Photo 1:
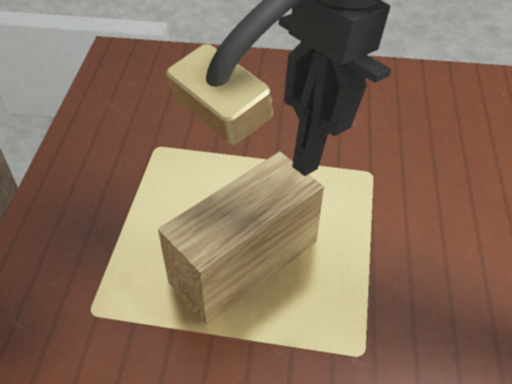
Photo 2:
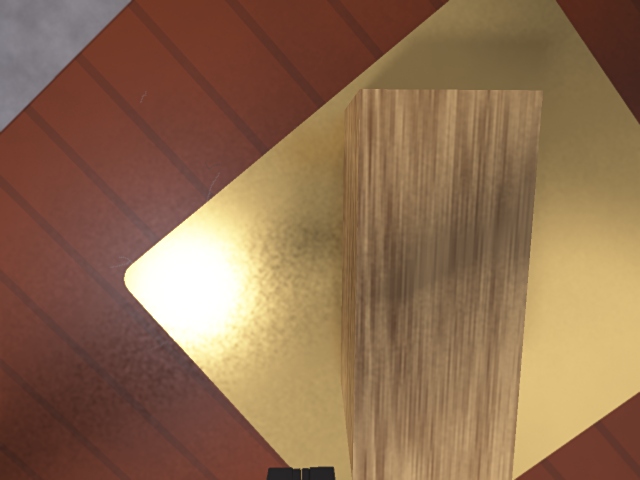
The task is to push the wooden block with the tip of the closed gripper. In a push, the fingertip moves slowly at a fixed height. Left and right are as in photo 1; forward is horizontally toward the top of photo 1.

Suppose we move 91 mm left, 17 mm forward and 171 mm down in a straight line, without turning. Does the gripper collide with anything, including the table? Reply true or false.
true
